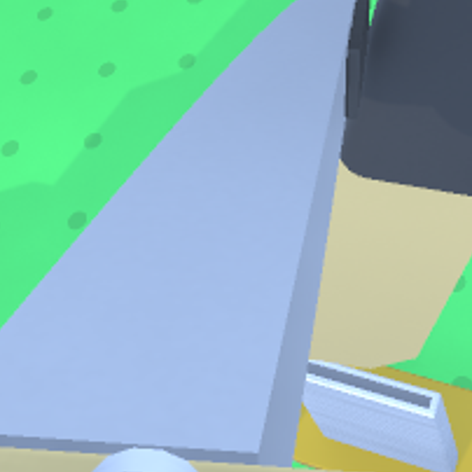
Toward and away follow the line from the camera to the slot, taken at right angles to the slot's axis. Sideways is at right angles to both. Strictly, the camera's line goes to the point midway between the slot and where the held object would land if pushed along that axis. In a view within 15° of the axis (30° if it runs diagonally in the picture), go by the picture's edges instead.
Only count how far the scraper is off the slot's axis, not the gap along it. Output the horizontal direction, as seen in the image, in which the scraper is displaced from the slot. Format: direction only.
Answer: left

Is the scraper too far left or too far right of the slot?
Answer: left

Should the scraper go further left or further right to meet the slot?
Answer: right

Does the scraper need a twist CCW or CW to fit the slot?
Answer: It needs a 14° twist CW.

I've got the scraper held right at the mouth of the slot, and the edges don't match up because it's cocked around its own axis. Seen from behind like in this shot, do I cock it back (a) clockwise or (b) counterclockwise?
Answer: a

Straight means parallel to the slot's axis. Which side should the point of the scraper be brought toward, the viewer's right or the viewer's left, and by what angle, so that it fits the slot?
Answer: The viewer's right, 20°

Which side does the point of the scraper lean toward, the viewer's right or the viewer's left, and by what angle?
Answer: The viewer's left, 20°

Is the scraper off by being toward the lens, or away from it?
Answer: Away from the lens, 1.5 mm.

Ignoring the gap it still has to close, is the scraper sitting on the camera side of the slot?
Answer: No
